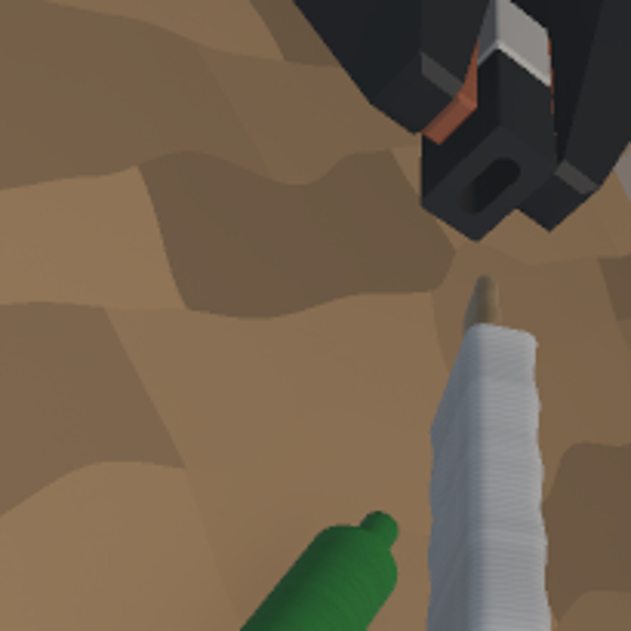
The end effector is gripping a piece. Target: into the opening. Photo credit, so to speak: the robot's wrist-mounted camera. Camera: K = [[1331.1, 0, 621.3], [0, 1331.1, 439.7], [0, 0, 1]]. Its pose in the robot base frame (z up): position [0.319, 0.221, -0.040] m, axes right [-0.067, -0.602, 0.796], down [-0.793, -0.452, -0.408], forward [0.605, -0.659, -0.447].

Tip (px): (480, 297)
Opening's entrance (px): (487, 186)
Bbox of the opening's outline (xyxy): [456, 158, 520, 213]
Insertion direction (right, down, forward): [-0.08, -0.75, 0.66]
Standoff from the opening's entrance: 9.8 mm
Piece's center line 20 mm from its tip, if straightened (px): (482, 468)

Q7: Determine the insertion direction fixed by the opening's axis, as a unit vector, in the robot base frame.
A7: [1.00, -0.05, -0.06]

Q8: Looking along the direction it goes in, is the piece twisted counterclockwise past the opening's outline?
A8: Yes.

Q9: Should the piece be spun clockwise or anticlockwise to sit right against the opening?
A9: clockwise

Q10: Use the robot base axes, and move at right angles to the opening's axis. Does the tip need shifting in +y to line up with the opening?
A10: Yes

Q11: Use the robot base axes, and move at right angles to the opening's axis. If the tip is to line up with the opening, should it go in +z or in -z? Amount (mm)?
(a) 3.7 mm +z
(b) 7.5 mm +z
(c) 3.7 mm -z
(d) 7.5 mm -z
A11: a

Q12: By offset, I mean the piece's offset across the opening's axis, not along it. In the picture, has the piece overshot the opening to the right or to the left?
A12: It has overshot to the left.

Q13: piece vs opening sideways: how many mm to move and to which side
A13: 0.8 mm, right

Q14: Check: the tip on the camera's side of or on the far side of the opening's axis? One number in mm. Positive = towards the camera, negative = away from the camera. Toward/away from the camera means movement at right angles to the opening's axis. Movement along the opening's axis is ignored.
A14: -4.7
